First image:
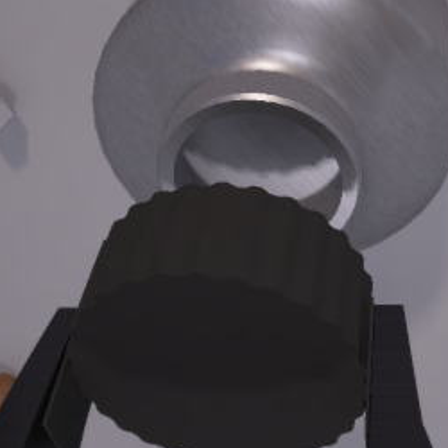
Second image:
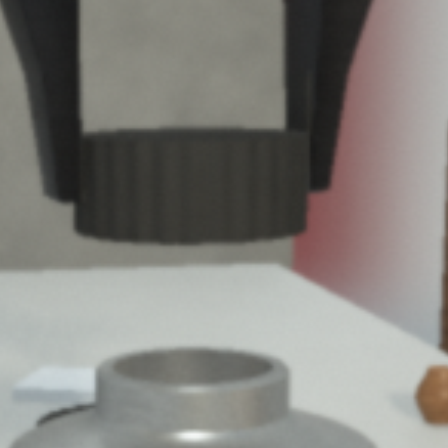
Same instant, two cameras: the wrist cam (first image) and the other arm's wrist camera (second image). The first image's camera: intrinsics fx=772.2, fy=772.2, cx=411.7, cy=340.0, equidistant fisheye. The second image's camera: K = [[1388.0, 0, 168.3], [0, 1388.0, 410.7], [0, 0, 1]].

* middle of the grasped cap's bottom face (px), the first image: (233, 293)
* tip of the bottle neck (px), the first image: (257, 184)
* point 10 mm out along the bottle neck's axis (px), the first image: (250, 213)
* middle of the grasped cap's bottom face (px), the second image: (190, 229)
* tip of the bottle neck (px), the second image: (192, 365)
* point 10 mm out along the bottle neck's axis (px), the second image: (192, 324)
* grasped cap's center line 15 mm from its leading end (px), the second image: (190, 164)
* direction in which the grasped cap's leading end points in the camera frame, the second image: [0.01, 0.97, 0.25]
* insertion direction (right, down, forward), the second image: [0.01, 0.97, 0.24]
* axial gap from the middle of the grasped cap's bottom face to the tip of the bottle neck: 32.6 mm
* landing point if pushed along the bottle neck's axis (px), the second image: (190, 365)
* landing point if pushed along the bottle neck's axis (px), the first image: (258, 187)
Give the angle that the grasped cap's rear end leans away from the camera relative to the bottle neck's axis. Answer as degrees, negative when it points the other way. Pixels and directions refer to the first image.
-0.5
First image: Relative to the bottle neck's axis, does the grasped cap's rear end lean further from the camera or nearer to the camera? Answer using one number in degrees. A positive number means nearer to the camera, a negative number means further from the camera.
+0.5
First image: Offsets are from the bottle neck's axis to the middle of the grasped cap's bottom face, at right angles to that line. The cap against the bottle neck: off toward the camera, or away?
away
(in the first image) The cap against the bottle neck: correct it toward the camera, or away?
toward the camera
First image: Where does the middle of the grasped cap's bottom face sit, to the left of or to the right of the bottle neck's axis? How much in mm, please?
0.4 mm right
